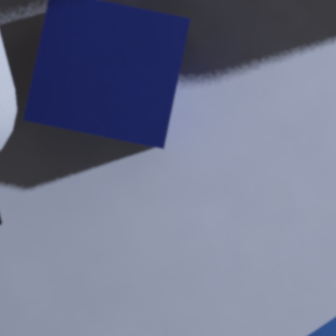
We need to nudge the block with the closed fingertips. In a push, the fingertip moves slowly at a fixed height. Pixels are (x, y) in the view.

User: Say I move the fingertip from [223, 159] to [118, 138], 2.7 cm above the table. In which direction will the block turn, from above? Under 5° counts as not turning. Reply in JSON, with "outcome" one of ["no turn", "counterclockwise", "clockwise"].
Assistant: {"outcome": "clockwise"}

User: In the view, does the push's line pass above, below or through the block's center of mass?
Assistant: Below it

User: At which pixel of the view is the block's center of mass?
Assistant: [110, 72]

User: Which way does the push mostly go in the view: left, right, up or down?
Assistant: left
